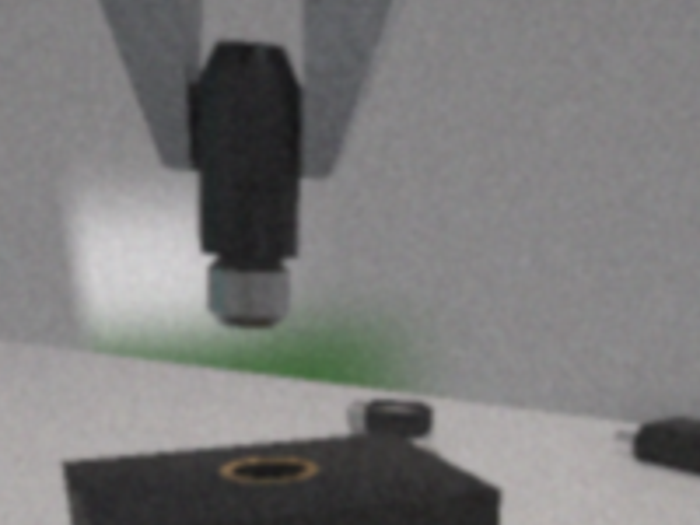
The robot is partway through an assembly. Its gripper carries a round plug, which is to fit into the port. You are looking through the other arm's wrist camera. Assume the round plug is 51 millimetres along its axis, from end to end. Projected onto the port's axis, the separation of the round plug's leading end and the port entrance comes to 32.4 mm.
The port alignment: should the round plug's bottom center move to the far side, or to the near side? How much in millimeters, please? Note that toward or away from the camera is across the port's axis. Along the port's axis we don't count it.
Can't tell exactly from this view: somewhere between 9.0 mm to the near side and 5.0 mm to the far side. I'd look again from closer, or from another side.

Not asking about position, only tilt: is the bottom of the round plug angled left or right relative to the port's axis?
Left

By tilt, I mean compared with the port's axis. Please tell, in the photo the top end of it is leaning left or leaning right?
right

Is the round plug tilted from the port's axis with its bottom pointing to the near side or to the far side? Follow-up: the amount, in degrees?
Far side, 1°

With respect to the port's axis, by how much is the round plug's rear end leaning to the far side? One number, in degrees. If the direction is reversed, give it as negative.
-1
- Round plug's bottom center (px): [248, 324]
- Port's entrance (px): [269, 469]
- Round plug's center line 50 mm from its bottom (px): [250, 52]
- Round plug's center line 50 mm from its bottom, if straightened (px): [233, 52]
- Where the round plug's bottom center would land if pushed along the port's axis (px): [256, 471]
